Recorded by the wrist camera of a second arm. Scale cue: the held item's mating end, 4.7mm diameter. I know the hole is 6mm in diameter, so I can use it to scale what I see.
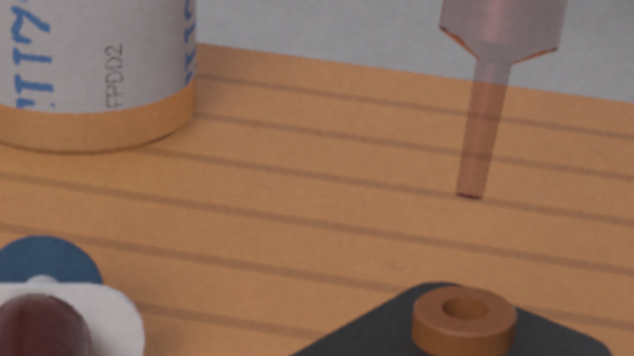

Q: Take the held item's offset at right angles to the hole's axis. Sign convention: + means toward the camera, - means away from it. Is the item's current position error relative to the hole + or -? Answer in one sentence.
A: The error is -.
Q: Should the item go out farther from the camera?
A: No
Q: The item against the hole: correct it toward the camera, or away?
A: toward the camera
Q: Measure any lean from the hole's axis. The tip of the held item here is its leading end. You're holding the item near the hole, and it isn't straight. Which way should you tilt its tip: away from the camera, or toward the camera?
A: away
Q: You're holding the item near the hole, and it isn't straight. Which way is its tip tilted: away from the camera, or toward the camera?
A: toward
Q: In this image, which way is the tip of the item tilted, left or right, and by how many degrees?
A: Left, 6 degrees
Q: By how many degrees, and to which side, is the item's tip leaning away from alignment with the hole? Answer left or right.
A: 6 degrees, left
